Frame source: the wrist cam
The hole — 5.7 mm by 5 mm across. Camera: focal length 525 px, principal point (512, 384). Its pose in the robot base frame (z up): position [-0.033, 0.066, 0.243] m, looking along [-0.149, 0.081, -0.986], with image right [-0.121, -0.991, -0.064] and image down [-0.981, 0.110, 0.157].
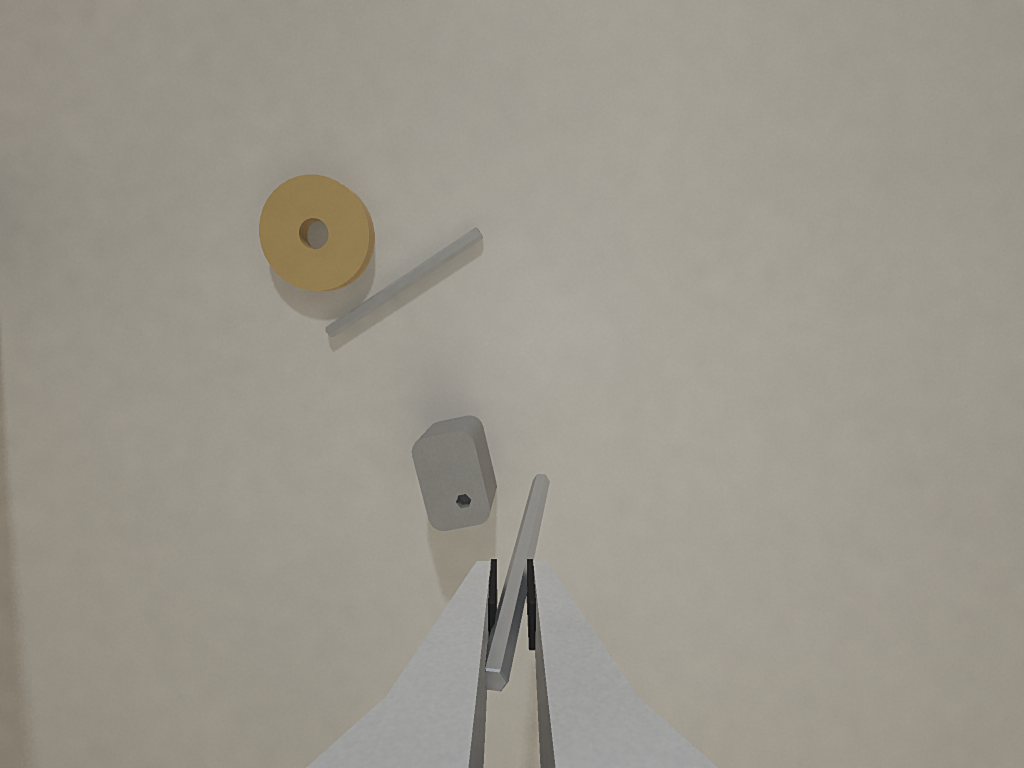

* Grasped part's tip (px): (541, 480)
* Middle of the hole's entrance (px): (463, 501)
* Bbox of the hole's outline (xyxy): [456, 494, 470, 508]
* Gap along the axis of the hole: 3.4 cm
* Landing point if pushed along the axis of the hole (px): (542, 447)
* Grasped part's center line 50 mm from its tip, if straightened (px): (539, 569)
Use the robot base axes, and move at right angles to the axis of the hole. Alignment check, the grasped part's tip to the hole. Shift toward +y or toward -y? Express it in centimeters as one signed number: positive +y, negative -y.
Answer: 3.0
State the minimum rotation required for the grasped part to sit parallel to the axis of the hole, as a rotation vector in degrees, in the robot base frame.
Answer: [6, 6, 0]
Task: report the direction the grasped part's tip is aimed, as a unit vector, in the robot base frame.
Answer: [0.10, -0.11, -0.99]
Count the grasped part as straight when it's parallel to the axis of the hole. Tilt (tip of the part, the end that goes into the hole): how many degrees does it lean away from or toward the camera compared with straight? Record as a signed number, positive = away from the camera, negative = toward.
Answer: -8°
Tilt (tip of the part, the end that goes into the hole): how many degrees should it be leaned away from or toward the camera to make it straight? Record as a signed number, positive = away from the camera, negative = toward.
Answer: 8°
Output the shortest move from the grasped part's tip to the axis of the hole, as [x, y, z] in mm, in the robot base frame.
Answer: [-16.6, 30.1, 0.0]
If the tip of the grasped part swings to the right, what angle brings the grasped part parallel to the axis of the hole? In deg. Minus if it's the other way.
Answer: -4
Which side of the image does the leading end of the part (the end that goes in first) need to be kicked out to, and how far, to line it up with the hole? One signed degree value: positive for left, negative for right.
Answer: 4°
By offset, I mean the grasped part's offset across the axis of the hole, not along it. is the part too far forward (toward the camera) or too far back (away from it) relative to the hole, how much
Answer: too far forward, 26 mm
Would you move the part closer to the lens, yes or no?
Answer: No
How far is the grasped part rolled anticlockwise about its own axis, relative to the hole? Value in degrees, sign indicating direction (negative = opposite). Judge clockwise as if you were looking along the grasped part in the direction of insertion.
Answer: -13
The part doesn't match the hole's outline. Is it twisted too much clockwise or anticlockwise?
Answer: clockwise
